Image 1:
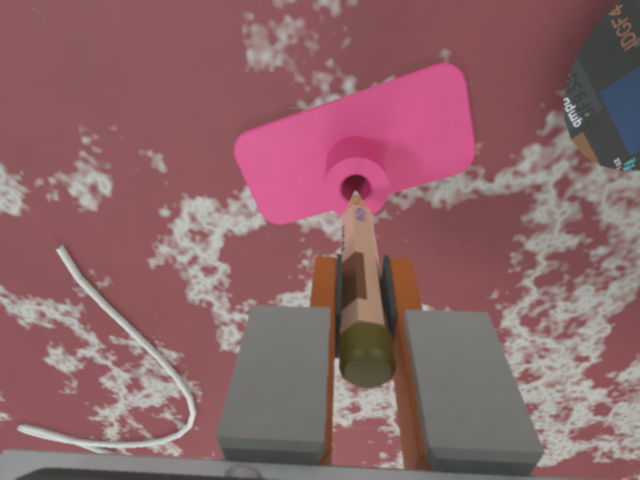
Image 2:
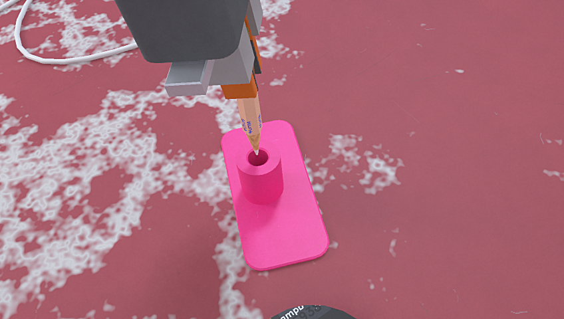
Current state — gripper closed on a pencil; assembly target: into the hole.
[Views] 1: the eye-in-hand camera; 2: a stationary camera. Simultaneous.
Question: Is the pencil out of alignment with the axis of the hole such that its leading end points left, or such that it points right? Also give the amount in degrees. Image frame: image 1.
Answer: 0°

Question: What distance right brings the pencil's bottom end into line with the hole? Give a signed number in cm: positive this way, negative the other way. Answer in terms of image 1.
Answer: 0.01

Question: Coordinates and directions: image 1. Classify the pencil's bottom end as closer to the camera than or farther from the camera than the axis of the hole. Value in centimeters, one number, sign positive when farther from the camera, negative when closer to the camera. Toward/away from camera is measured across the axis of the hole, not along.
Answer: 0.02
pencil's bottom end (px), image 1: (355, 192)
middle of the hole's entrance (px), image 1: (355, 189)
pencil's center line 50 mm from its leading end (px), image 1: (360, 264)
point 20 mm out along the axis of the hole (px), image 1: (357, 212)
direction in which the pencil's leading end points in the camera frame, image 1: [0.06, -0.50, 0.87]
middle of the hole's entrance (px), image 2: (257, 156)
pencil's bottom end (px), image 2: (257, 154)
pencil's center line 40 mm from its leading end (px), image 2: (248, 105)
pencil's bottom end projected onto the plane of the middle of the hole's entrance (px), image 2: (257, 156)
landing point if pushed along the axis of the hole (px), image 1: (355, 190)
